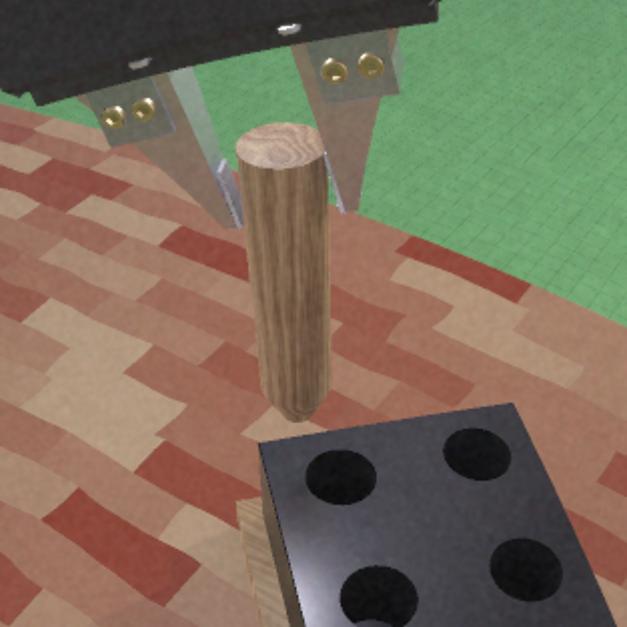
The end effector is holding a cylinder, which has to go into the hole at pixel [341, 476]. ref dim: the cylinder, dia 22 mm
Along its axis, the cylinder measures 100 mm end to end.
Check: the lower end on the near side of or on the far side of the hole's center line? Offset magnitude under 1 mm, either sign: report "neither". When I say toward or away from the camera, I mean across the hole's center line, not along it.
Far side
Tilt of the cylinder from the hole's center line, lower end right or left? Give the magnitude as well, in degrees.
Right, 1°
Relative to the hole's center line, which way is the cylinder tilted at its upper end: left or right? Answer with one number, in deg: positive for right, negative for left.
-1
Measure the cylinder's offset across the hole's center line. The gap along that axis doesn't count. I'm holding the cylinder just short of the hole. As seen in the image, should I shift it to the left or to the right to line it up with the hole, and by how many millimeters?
To the right, 14 mm
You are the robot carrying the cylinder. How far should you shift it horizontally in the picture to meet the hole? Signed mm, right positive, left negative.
+14 mm
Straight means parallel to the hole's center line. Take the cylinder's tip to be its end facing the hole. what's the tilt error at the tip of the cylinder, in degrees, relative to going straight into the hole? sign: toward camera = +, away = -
-2°
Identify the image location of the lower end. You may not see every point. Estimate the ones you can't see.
(297, 410)
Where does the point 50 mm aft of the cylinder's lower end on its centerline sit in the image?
(290, 294)
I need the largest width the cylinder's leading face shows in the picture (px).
31 px
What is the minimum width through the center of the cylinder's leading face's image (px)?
23 px
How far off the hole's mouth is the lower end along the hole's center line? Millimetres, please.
20 mm
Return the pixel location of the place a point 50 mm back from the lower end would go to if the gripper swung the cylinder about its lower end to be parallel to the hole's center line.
(295, 290)
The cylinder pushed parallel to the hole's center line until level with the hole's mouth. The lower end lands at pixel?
(298, 452)
